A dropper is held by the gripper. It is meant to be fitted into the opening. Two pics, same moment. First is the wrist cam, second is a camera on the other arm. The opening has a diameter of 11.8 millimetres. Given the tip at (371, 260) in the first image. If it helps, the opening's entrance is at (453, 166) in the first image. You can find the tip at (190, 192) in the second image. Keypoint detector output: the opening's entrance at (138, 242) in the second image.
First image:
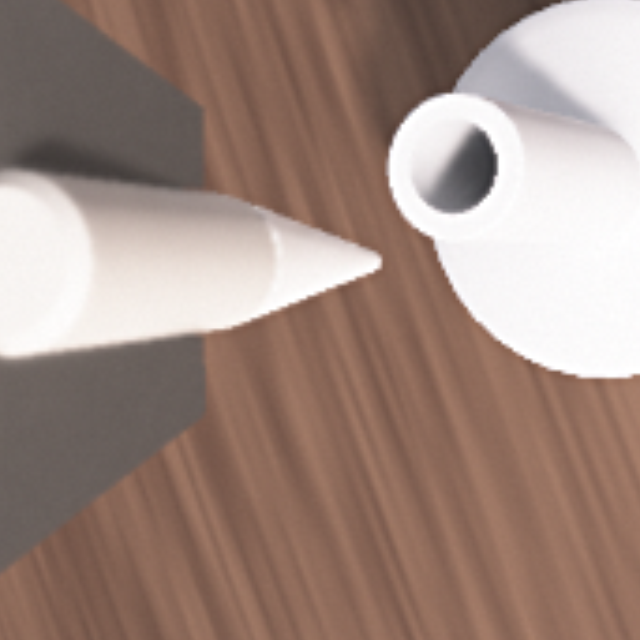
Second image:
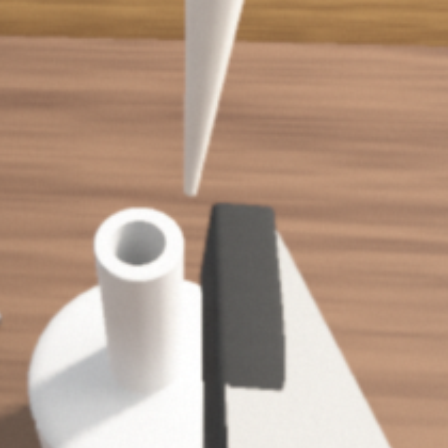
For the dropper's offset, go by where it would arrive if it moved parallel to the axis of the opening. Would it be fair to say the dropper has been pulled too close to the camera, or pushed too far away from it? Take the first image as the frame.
pulled
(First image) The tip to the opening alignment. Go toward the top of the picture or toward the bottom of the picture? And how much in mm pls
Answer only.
11.4 mm up
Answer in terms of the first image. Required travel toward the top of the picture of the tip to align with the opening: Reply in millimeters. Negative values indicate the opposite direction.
11.4
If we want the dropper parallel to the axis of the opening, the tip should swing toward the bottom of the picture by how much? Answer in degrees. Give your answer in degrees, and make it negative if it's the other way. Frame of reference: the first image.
-1.0
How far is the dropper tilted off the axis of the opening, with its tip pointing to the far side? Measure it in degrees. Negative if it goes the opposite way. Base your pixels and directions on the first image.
12.3
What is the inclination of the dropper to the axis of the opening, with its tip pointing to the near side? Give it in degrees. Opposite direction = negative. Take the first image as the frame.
-12.3
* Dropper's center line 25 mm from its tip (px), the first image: (305, 261)
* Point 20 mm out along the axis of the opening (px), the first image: (379, 156)
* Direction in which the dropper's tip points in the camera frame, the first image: [0.10, -0.02, 0.99]
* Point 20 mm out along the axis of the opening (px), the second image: (134, 180)
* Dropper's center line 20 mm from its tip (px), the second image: (201, 100)
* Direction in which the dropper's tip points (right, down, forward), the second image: [-0.05, 0.75, 0.66]
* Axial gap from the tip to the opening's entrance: 22.3 mm
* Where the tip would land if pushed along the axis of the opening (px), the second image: (189, 261)
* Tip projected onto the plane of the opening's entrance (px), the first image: (454, 260)
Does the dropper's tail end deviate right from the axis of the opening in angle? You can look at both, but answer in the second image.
Yes
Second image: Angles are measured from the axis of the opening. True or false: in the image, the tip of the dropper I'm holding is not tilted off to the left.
False
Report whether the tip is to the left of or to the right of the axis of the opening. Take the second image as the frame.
Right
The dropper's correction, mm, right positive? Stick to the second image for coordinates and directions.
-10.2 mm
